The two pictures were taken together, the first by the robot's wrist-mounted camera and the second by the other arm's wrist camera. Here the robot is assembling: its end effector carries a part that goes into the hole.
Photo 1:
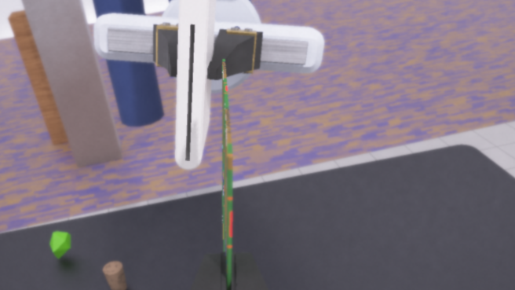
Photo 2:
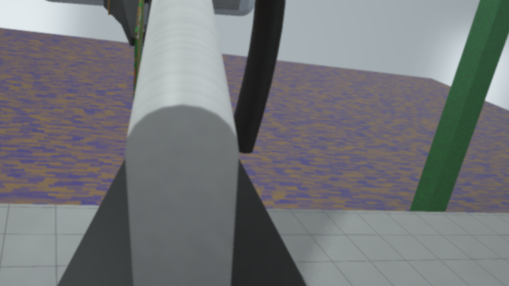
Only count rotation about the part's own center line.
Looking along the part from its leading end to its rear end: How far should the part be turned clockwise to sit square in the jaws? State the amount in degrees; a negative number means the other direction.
1.4

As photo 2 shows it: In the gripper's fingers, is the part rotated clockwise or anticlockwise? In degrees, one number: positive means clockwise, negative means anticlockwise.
-1.4

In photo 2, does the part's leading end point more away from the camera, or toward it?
toward

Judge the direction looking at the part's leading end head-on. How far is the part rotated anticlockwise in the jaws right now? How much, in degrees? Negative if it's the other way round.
1.4

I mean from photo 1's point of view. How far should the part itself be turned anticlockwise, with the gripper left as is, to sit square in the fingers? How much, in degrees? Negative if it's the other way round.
1.4
